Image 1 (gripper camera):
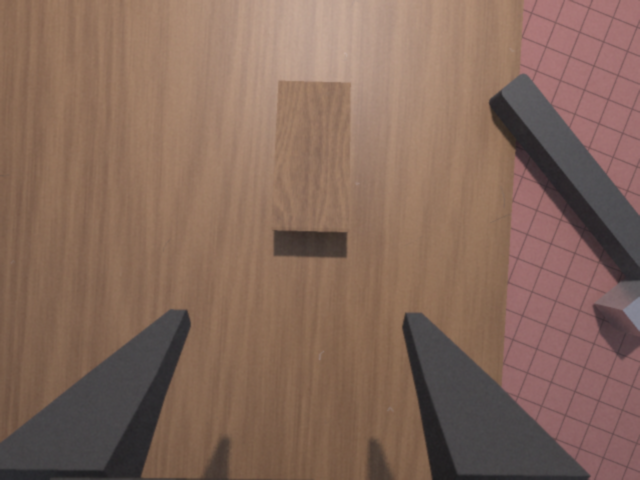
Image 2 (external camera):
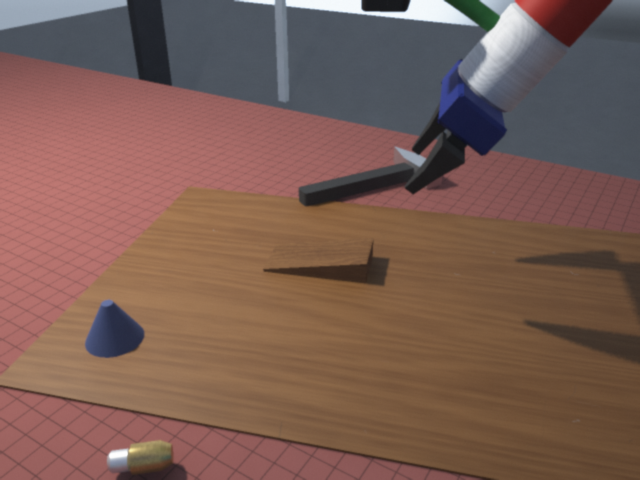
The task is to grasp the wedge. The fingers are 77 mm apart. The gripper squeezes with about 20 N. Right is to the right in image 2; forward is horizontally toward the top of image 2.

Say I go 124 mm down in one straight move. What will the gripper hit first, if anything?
The table
